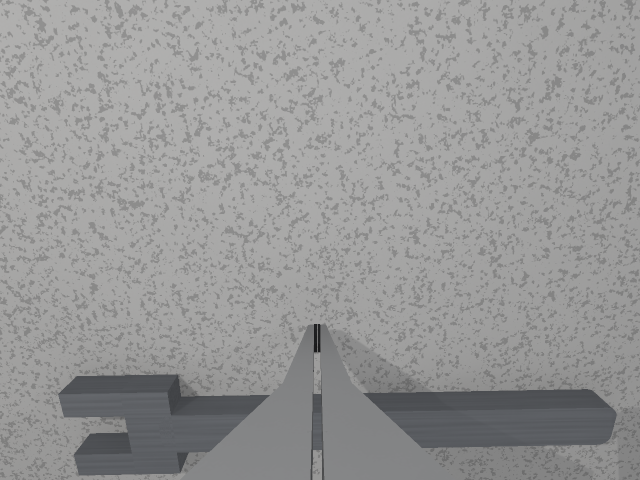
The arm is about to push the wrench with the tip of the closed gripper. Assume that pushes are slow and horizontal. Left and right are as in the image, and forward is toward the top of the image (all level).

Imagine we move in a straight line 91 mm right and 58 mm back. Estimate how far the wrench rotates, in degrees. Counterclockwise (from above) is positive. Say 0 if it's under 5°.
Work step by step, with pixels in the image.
The push goes from (317, 328) to (503, 432).
In the image, it goes mostly right.
The center of mass is at (316, 421).
The push's line passes above the center of mass.
Pushing right, above the center of mass, turns it clockwise.
Answer: -8
